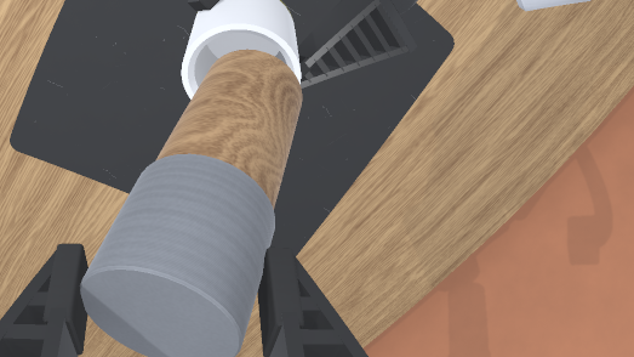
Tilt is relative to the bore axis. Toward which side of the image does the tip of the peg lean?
Right
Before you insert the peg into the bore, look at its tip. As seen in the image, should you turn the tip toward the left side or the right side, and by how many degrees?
The left side, 11 degrees
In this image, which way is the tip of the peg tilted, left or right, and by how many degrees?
Right, 11 degrees
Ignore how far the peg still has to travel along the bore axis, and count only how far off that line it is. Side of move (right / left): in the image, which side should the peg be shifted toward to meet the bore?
Left
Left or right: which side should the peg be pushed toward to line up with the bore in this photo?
left
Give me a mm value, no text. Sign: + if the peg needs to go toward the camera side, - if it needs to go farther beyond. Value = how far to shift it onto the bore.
-3
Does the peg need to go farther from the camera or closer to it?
Farther from the camera, by 3 mm.
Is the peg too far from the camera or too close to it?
Too close to the camera, by 3 mm.
